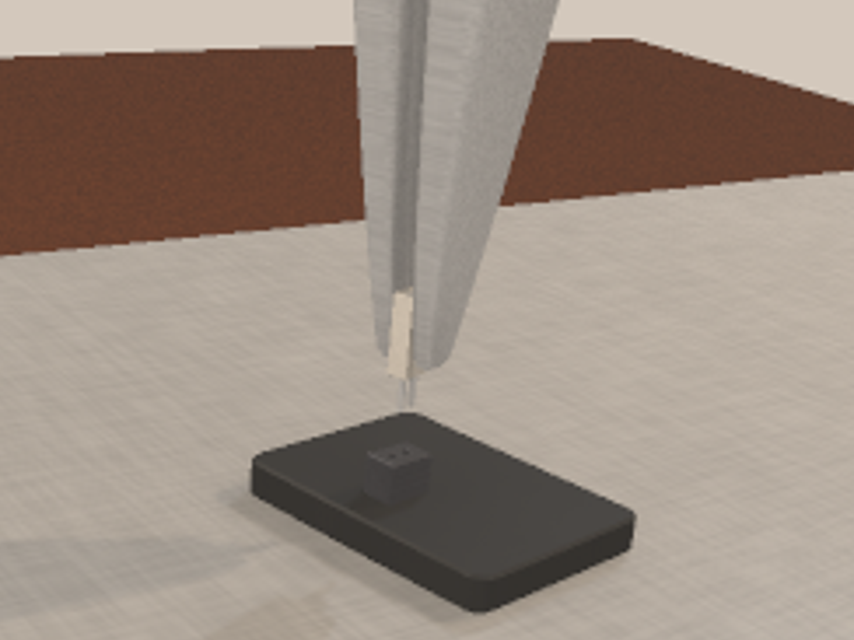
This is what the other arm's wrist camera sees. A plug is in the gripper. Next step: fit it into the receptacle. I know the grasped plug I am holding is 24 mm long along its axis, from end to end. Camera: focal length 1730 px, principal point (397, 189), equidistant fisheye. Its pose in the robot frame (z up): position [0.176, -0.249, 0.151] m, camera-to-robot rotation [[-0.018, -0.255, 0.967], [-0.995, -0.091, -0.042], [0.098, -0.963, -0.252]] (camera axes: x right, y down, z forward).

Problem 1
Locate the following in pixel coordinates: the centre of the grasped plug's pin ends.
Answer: (405, 408)
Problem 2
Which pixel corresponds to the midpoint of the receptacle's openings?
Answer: (399, 453)
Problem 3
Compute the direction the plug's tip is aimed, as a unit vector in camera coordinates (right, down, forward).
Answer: [-0.08, 0.95, 0.29]
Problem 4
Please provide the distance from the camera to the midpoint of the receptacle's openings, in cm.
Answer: 34.0 cm
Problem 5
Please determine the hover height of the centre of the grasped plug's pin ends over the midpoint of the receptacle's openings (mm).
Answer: 10
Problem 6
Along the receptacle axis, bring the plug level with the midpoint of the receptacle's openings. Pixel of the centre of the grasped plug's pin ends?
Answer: (400, 453)
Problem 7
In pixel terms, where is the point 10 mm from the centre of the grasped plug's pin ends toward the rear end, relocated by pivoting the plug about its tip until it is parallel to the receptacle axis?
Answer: (410, 360)
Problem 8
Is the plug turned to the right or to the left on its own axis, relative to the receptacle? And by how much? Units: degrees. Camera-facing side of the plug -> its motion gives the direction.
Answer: Can't tell exactly from this view: probably between 48.0° left and 21.0° right. I'd look again from closer, or from another side.
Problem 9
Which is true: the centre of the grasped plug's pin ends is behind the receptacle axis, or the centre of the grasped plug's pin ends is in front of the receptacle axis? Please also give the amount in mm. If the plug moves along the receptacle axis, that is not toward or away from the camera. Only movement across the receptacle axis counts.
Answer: 0 mm
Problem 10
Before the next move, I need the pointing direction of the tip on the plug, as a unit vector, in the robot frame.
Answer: [0.04, -0.01, -1.00]
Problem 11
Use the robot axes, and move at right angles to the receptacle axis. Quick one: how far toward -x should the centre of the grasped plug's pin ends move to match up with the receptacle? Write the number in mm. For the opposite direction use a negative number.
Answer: 0
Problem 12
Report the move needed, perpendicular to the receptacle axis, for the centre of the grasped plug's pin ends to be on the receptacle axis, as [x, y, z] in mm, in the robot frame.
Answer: [0.1, 0.2, 0.0]
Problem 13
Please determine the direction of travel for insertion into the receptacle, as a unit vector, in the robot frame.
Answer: [0.00, 0.00, -1.00]
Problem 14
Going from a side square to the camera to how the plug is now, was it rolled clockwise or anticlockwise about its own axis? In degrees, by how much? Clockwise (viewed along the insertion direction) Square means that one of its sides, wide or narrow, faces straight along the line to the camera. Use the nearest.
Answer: Unclear from this view: probably between 88.0° clockwise and 18.0° clockwise. A closer look or another angle would help.
